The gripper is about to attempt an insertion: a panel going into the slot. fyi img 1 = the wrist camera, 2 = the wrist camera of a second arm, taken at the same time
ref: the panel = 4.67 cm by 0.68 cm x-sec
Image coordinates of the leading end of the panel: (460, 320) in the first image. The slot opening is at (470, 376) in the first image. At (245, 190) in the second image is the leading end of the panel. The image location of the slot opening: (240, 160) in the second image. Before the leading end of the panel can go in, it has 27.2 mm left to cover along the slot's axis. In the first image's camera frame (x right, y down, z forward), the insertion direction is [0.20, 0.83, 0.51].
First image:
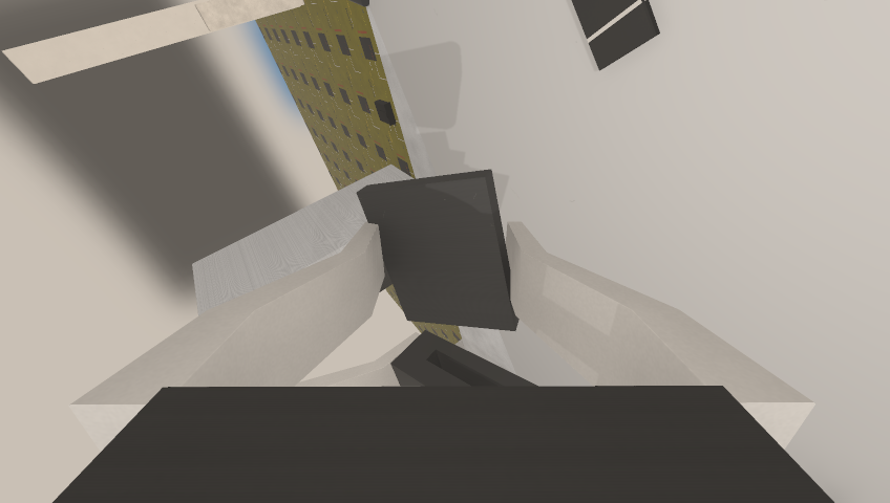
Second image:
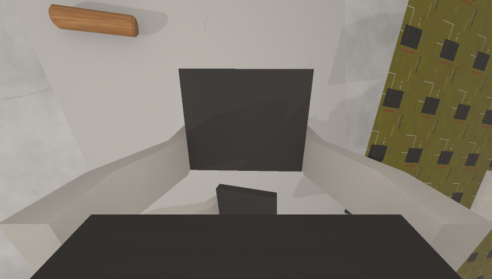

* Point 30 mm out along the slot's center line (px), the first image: (457, 326)
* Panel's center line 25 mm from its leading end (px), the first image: (444, 268)
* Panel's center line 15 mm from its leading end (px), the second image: (246, 206)
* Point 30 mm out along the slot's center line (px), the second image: (240, 197)
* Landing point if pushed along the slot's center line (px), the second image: (245, 157)
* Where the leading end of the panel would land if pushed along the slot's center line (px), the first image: (471, 364)
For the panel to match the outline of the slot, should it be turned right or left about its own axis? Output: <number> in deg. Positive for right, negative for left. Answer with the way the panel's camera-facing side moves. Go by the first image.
-18
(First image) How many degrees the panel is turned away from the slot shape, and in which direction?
18° counterclockwise
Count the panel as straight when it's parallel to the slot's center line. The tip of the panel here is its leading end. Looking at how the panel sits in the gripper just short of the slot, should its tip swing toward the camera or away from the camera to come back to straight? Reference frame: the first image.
Its tip should swing 3° away from the camera.
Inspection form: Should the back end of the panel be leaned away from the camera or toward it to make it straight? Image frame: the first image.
The back end should be leaned 3° toward the camera.
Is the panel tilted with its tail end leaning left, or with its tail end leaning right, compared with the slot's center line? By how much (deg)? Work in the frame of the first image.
2 degrees left
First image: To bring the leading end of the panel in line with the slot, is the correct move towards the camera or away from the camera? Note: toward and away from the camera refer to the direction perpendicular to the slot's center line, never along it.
Towards
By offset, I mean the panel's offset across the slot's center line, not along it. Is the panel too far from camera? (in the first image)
Yes
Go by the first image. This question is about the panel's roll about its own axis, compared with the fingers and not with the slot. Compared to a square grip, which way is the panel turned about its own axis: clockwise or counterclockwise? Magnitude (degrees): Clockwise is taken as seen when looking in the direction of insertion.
23 degrees clockwise
